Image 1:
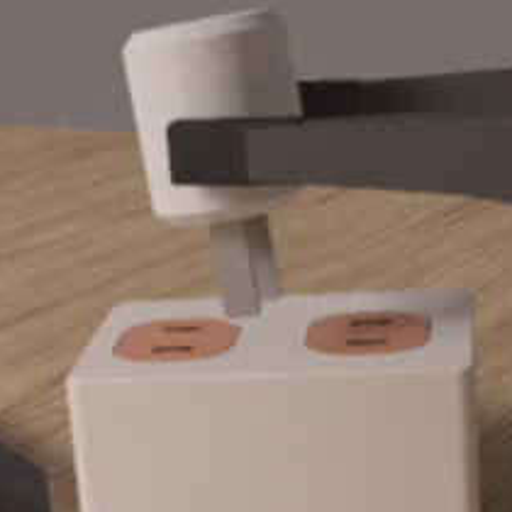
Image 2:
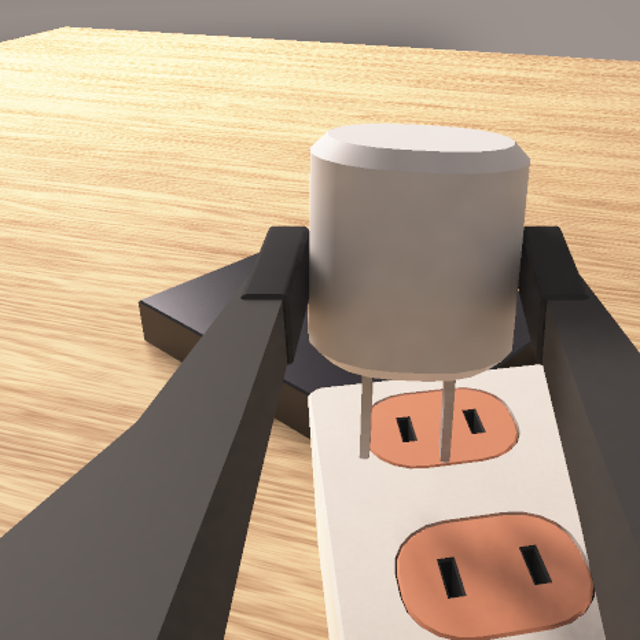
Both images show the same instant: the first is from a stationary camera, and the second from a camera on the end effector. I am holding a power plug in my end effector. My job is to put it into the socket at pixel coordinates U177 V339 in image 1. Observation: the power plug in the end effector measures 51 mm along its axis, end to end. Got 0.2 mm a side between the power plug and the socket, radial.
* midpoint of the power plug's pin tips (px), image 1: [254, 309]
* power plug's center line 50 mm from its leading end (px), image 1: [202, 25]
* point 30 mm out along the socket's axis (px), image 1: [163, 179]
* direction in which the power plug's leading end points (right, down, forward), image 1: [0.17, 0.95, 0.27]
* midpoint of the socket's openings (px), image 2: [440, 425]
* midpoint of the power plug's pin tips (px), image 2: [404, 451]
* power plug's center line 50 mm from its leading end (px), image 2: [421, 141]
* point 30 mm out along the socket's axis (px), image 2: [442, 279]
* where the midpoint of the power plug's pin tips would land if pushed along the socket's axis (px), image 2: [404, 490]
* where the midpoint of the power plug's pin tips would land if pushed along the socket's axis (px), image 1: [257, 351]
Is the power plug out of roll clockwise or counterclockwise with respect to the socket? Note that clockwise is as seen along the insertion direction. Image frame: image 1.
clockwise
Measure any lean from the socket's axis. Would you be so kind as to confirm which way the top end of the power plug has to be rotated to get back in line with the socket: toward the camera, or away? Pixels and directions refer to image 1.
Toward
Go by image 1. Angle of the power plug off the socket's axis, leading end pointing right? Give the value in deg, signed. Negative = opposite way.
+5.9
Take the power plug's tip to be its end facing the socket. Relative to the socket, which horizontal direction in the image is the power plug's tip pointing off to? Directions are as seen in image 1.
Right
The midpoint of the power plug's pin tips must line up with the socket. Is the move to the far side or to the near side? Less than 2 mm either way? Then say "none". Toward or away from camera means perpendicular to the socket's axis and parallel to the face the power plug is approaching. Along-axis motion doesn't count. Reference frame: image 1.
far side
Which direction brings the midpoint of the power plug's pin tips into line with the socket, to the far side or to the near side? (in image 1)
far side
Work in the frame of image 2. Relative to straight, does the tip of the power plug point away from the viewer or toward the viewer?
toward
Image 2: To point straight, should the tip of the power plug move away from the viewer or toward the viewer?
away
